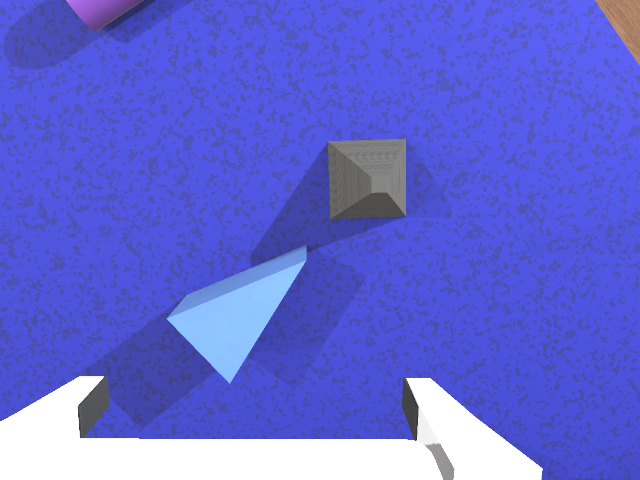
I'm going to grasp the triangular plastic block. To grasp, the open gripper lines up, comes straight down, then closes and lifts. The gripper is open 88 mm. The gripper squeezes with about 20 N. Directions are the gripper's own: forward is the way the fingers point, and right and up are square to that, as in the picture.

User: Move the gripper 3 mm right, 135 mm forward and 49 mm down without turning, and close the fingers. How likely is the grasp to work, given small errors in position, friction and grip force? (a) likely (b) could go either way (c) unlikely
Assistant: b

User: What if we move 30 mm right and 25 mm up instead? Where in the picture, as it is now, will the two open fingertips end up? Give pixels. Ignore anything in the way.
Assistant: (208, 311) and (508, 314)

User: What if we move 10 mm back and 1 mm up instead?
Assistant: (93, 405) and (409, 406)
